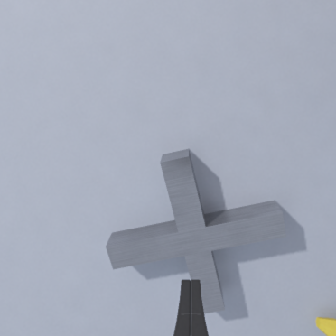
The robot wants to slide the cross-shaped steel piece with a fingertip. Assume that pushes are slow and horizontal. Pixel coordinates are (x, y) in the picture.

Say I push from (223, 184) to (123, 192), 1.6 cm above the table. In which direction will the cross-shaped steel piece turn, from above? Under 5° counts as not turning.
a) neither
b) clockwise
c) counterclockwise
c
